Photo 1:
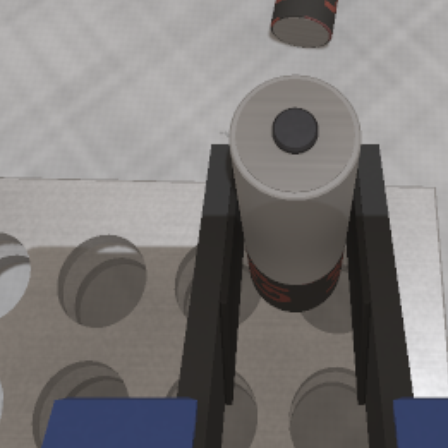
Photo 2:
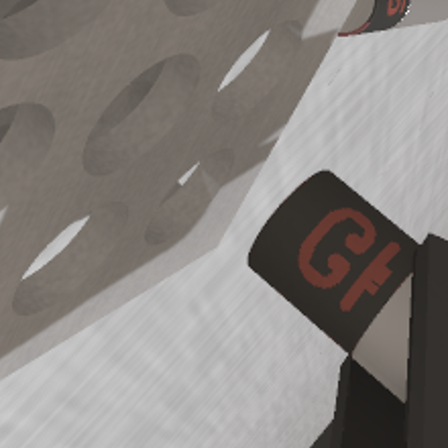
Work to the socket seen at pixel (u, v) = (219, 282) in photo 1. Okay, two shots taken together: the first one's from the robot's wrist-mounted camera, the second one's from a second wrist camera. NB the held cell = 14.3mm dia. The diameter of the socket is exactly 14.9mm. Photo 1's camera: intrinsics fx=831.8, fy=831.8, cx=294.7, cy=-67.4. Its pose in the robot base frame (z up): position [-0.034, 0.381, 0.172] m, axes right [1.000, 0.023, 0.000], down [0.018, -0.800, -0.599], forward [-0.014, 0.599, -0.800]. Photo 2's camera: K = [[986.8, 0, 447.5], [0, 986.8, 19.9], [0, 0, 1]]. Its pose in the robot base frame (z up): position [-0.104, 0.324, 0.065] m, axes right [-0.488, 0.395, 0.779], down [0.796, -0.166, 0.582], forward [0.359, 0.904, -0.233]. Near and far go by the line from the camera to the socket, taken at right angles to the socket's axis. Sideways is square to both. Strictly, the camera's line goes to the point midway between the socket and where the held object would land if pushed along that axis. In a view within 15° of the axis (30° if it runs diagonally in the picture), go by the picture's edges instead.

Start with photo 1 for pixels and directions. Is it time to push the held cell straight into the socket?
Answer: Not yet. Move the held cell 12.7 mm left. Then push it straight in.
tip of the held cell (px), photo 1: [295, 263]
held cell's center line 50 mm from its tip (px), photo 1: [295, 133]
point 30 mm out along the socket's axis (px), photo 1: [203, 225]
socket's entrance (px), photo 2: [258, 72]
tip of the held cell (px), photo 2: [287, 216]
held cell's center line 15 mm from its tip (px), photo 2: [385, 299]
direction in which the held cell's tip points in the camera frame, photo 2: [-0.78, -0.58, 0.23]
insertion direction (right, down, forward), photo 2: [-0.78, -0.58, 0.23]
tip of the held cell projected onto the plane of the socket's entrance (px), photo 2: [214, 154]
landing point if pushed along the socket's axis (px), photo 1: [295, 283]
